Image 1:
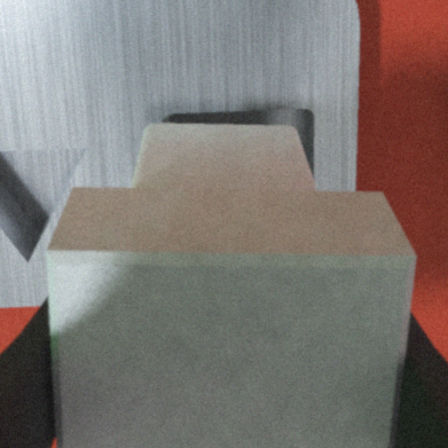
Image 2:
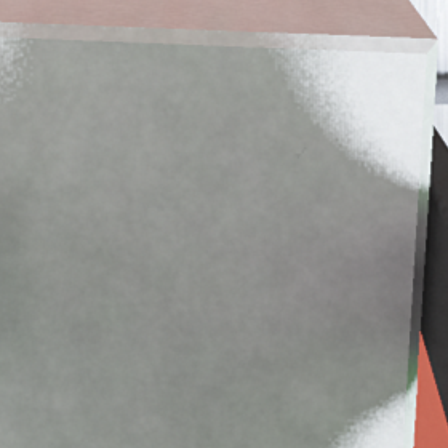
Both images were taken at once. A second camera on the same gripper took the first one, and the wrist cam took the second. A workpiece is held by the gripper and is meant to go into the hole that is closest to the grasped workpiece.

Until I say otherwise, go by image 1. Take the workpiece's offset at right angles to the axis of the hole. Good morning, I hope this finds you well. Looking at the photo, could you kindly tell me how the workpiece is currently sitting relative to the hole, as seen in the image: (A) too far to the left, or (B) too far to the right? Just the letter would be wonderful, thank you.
A
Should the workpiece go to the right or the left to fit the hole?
It should go to the right.
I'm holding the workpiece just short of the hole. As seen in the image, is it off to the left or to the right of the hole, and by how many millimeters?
To the left, 4.4 mm
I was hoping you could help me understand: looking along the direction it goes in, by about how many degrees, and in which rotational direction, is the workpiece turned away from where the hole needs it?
3.2° clockwise
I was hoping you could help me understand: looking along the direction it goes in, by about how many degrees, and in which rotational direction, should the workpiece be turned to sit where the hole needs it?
3.2° counterclockwise
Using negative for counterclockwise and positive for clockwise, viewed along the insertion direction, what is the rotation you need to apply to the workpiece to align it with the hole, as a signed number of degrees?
-3.2°
